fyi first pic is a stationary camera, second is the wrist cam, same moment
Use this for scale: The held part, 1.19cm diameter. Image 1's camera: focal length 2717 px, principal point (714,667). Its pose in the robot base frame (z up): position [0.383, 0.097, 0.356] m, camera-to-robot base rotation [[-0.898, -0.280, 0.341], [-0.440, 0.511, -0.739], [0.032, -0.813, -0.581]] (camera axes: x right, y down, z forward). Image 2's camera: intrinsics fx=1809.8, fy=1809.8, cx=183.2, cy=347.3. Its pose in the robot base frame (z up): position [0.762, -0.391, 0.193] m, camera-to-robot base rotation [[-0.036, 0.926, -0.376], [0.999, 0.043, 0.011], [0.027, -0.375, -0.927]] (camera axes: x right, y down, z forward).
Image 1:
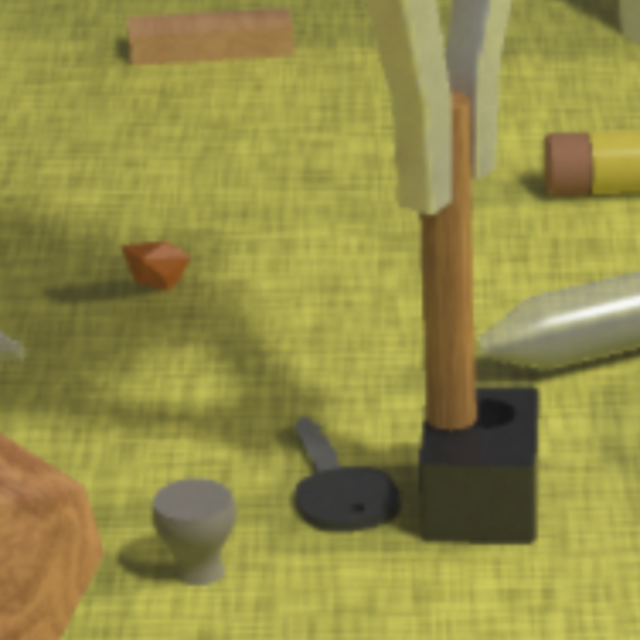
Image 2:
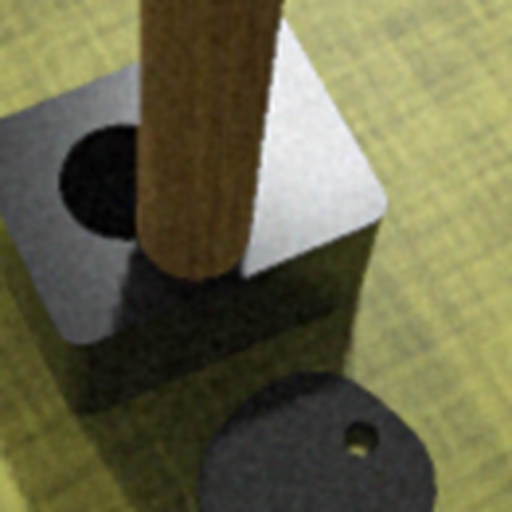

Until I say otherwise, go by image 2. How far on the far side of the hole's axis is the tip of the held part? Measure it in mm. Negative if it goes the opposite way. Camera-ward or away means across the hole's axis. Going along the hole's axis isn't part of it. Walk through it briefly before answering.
Image 2: tip at (194,226), hole at (124,181)
Image 1: tip at (451,417), hole at (487,413)
Let g be the gap along the axis, d the offset away from image 2's camera, and s the offset to the right in image 2
s ≈ 7.5 mm
In image 2 it looks -4.7 mm out along the axis: 0.46 g + 0.89 d - 0.04 s = -4.7
In image 1 it looks -0.8 mm out along the axis: 0.86 g - 0.25 d - 0.44 s = -0.8
Solving: g = 1.3 mm, d = -5.6 mm
=> -5.6

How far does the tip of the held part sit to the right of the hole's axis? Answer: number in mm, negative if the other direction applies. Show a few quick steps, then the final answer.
Tip at (194,226), hole at (124,181)
Gap along the axis ≈ 1.2 mm
Pushed straight in, it lands at (194,232)
Its miss has a component of 71.2 px right
Scale that way ≈ 9.51 px/mm
Offset = 71.2 / 9.51 = 7.5 mm
=> 7.5

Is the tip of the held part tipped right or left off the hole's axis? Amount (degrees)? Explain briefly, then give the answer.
Tip at (194,226)
30 mm back along its center line: (205,79)
If it were straight, that would be at (205,79)
The difference has a component of 0.0 px left
At about 11.28 px/mm, that's 0.0 / 11.28 = 0.0 mm
Its back end leans asin(0.0 / 30) = 0° that way
=> 0°

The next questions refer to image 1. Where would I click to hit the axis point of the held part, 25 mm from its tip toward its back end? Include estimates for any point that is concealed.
(448,324)

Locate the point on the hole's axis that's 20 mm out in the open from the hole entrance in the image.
(485,340)

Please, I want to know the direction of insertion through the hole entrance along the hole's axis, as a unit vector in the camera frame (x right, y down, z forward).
[-0.03, 0.81, 0.58]

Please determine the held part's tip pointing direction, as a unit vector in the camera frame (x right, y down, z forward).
[-0.03, 0.81, 0.58]

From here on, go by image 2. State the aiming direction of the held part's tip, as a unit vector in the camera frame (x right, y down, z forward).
[-0.03, 0.37, 0.93]

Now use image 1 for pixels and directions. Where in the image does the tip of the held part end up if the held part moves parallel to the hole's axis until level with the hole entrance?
(451,421)
